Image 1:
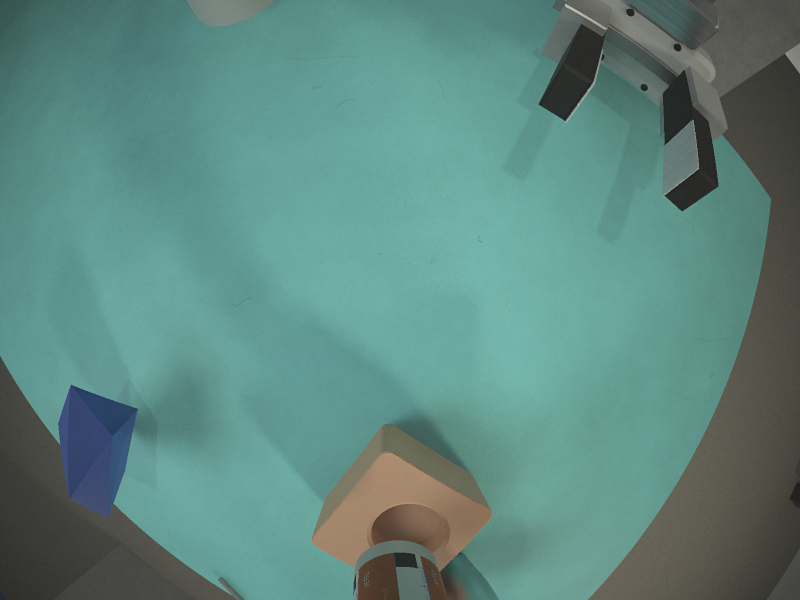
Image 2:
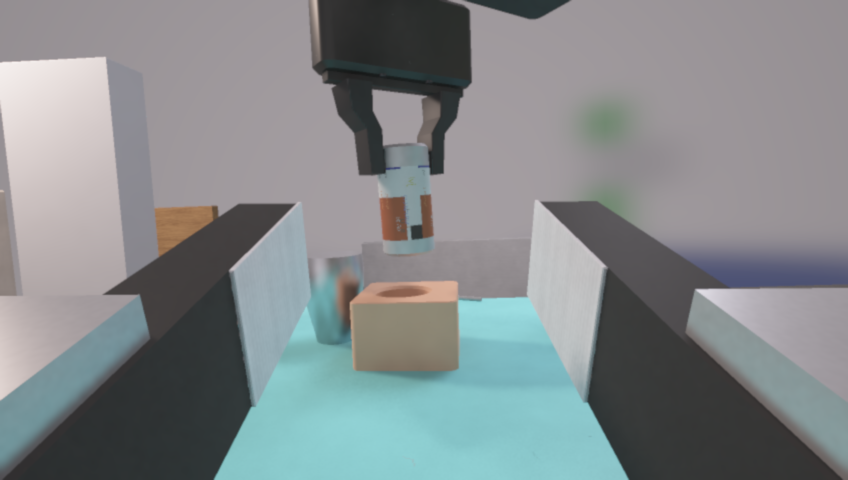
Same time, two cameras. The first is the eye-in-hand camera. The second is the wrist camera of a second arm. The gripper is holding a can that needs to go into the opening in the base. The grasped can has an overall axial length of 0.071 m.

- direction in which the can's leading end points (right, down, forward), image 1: [-0.08, 0.05, 1.00]
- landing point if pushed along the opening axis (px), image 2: (411, 289)
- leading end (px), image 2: (409, 252)
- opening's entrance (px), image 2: (402, 291)
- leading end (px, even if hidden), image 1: (395, 568)
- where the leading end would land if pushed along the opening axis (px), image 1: (394, 536)
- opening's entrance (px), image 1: (408, 536)

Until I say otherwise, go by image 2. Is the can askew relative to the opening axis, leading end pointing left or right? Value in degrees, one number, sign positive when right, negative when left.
+2

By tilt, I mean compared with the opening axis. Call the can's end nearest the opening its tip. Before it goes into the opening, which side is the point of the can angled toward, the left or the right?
It's angled toward the right.
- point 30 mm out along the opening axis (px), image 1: (412, 574)

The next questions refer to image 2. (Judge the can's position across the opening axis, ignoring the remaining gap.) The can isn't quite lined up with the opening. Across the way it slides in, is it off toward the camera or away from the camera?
away
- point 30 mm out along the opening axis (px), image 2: (400, 246)
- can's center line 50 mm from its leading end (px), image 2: (403, 178)
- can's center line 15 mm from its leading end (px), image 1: (398, 590)

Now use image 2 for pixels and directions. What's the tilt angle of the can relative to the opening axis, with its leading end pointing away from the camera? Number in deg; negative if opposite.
+2

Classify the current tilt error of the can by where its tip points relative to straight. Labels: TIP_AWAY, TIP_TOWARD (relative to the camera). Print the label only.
TIP_AWAY
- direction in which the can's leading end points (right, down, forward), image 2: [0.07, 0.99, 0.13]
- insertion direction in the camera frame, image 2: [0.04, 1.00, 0.09]
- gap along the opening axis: 25.4 mm
